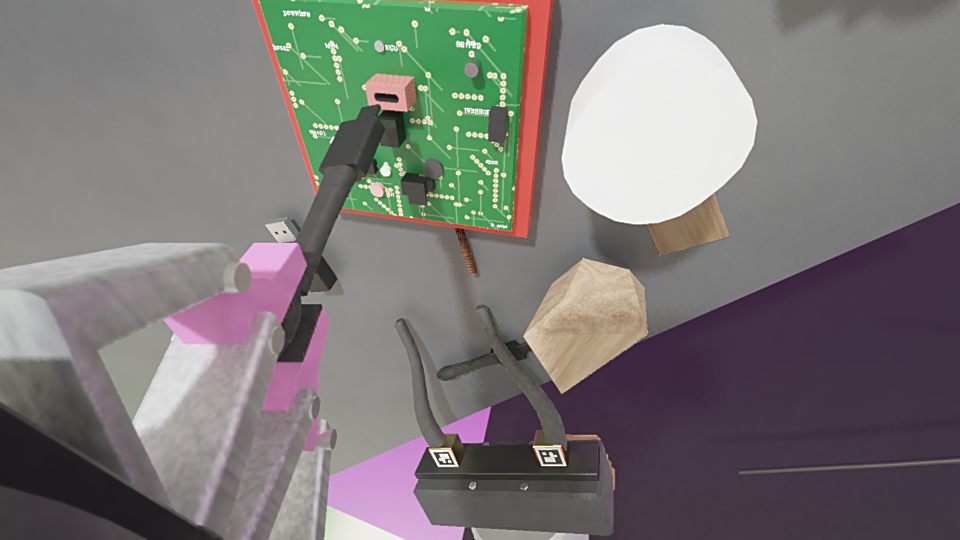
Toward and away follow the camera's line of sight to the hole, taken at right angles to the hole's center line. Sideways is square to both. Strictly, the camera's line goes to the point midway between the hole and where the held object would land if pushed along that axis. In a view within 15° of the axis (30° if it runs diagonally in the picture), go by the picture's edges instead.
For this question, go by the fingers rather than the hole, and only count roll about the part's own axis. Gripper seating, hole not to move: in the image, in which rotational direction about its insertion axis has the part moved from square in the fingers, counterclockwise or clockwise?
Counterclockwise
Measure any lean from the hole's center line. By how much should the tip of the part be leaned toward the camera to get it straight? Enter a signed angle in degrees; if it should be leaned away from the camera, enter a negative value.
-11°
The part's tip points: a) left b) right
a
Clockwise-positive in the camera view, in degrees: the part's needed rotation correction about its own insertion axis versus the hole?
17°
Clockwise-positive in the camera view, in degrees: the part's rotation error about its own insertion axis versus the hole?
-17°
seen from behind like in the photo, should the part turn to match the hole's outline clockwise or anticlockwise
clockwise
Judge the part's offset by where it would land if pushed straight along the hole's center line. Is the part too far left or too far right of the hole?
left
